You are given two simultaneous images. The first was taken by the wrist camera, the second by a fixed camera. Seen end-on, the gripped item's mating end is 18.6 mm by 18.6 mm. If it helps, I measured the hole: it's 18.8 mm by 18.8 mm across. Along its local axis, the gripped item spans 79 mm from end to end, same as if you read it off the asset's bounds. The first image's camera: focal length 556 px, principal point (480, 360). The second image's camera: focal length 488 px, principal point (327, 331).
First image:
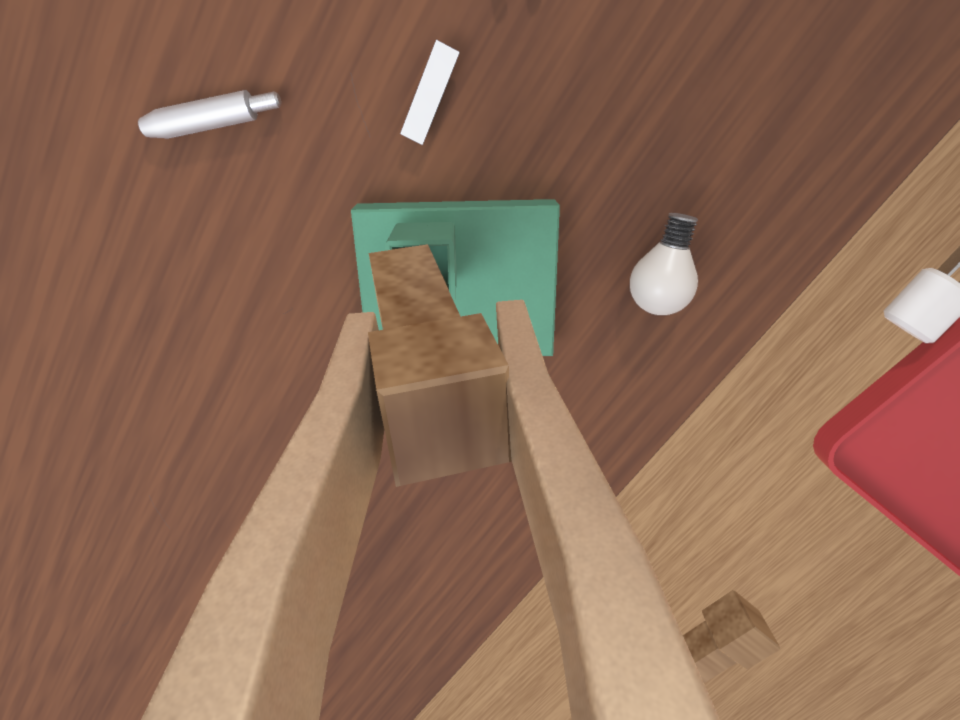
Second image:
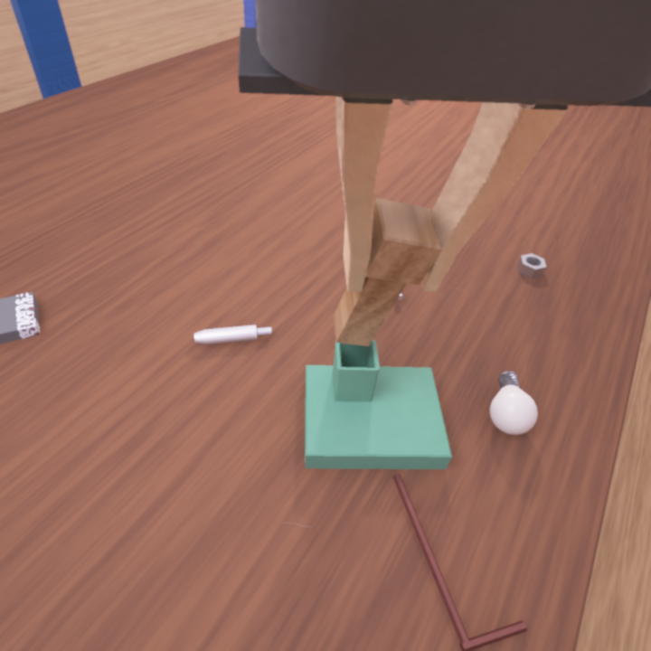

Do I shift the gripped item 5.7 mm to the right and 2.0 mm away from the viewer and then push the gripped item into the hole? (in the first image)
No. Swing the gripped item's rear end 13.9 deg to the left and 3.0 deg toward the viewer, pivoting on its tip. Turn it 3.4 deg clockwise, as seen from its rear end. Then make that move, and push it straight in.
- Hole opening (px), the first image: (421, 273)
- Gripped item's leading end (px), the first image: (402, 276)
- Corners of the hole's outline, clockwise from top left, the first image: (391, 247), (447, 246), (449, 298), (396, 299)
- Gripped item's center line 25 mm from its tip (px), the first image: (413, 311)
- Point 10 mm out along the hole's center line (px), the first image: (419, 282)
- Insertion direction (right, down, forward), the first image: [-0.03, -0.43, 0.90]
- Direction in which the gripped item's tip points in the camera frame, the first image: [-0.24, -0.53, 0.82]
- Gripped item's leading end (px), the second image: (351, 330)
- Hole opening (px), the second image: (357, 354)
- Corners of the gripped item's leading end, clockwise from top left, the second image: (333, 315), (365, 319), (368, 346), (336, 342)
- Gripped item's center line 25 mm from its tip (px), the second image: (366, 301)
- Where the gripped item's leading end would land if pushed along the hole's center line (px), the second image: (348, 348)
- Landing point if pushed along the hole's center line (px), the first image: (406, 263)
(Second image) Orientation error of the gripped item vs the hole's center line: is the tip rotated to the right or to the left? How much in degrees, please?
Left, 13.3 deg
